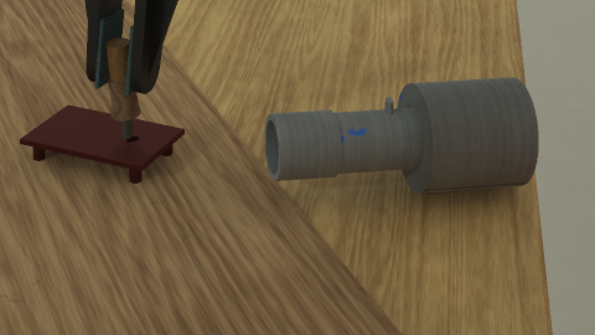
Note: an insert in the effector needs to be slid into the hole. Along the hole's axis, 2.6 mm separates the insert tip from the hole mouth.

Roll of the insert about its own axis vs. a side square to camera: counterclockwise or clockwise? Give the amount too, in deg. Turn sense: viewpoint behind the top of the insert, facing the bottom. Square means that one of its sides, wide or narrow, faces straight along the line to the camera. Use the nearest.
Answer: Can't tell exactly from this view: probably between 40 degrees clockwise and 1 degree counterclockwise. I'd look again from closer, or from another side.
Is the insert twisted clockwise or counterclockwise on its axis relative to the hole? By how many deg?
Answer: Can't tell exactly from this view: probably between 25 degrees clockwise and 16 degrees counterclockwise. A closer look or another angle would help.
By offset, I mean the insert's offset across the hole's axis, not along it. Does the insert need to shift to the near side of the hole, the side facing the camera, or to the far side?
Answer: far
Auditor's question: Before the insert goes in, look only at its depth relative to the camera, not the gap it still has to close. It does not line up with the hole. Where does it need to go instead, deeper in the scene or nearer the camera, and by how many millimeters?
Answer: Deeper in the scene, 2.3 mm
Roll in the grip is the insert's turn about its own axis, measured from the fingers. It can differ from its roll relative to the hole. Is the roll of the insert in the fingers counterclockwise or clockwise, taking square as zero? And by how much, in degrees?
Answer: Can't tell exactly from this view: somewhere between 17 degrees clockwise and 24 degrees counterclockwise. I'd look again from closer, or from another side.
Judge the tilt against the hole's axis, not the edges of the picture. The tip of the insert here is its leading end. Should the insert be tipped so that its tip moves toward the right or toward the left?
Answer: Its tip should move toward the left.
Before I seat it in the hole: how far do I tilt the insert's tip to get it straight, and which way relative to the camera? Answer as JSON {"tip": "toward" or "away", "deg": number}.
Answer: {"tip": "toward", "deg": 3}
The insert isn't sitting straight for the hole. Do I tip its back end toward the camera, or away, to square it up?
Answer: Away
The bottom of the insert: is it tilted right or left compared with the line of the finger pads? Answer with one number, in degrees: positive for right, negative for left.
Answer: 7
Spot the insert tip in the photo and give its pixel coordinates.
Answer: [128, 136]
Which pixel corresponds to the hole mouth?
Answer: [132, 139]
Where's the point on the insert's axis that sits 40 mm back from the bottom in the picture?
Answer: [118, 45]
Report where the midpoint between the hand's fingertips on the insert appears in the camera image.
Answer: [121, 86]
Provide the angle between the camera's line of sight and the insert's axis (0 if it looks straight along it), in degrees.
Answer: 63 degrees
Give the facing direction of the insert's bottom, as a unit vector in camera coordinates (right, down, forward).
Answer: [0.11, 0.91, 0.41]
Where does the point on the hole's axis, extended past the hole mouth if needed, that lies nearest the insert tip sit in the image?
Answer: [132, 133]
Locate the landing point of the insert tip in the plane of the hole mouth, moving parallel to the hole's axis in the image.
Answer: [128, 141]
